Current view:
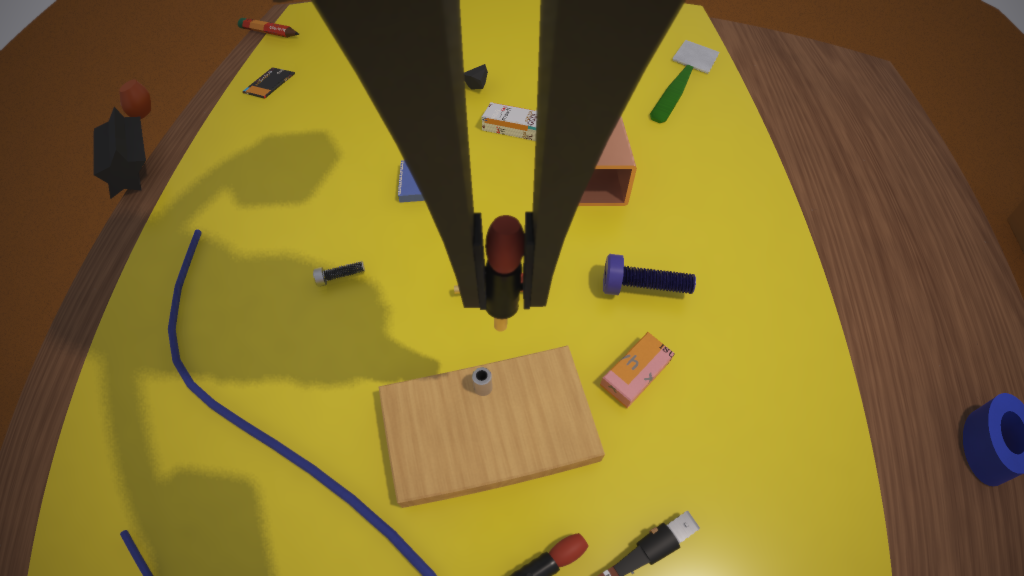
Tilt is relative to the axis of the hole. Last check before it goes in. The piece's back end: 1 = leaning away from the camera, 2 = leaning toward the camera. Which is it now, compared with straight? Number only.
1

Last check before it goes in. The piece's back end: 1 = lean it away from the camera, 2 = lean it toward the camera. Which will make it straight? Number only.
2

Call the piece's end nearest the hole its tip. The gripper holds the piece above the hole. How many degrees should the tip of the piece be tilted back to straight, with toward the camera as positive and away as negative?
-3°

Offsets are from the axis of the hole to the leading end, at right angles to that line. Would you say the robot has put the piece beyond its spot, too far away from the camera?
No

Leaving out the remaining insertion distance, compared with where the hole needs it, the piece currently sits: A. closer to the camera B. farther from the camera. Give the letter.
A

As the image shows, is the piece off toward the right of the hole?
Yes

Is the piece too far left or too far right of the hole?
right

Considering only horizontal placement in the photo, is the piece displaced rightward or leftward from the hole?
It's displaced rightward.

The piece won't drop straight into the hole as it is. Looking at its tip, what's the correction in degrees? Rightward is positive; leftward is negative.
+3°

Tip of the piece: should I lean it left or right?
Right.

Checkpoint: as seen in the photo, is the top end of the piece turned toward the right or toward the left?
right
